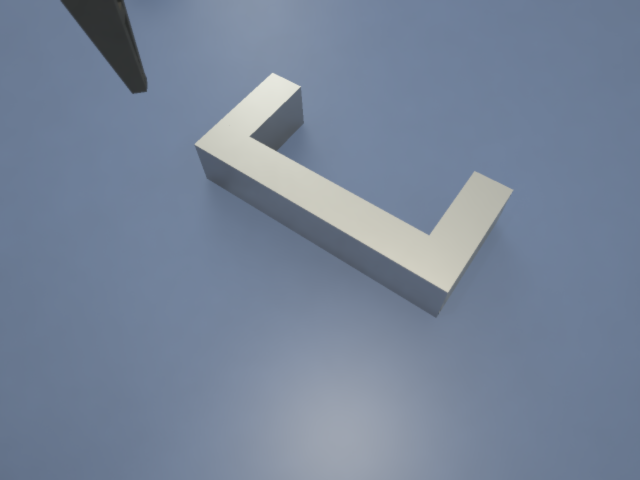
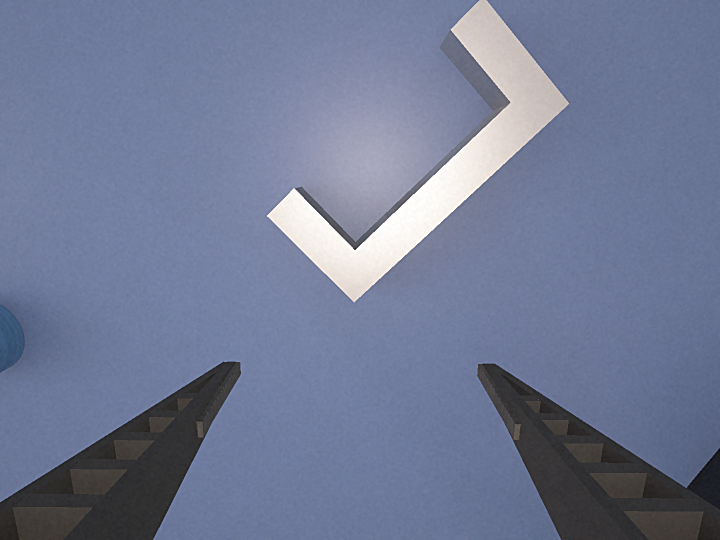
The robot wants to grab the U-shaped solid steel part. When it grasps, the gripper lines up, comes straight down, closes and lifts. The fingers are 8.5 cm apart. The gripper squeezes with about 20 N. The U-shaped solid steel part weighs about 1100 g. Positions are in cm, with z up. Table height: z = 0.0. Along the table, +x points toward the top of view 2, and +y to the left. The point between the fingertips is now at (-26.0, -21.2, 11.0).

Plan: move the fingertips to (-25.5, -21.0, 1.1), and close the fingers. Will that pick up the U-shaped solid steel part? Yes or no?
No

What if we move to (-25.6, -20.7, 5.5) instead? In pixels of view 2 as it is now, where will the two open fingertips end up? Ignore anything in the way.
(261, 309) and (436, 311)

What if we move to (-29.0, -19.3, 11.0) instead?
(193, 442) and (419, 444)
